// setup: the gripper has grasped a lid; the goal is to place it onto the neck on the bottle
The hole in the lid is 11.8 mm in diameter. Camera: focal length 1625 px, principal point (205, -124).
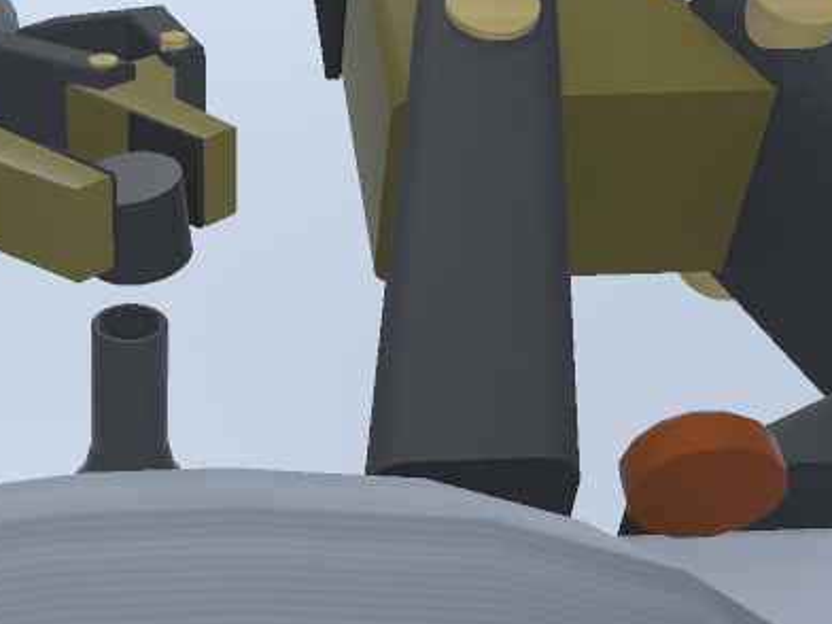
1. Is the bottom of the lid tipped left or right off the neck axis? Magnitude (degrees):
Right, 7.9°
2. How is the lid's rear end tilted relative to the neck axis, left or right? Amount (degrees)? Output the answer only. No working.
Left, 7.9°
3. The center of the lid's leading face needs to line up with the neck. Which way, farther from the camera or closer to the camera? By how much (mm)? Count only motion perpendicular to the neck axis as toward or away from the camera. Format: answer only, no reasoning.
Closer, 1.1 mm
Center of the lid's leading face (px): (140, 257)
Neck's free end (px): (129, 322)
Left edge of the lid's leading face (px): (88, 264)
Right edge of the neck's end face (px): (168, 322)
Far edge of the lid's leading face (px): (140, 231)
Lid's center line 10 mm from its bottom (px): (131, 195)
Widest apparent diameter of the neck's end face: 77 px
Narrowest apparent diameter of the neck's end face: 40 px
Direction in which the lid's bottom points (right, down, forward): [0.12, 0.95, 0.30]
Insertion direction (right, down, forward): [-0.01, 0.97, 0.26]
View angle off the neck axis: 59.8°
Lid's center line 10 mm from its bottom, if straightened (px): (141, 193)
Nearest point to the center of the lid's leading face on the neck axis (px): (129, 261)
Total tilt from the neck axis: 8.3°
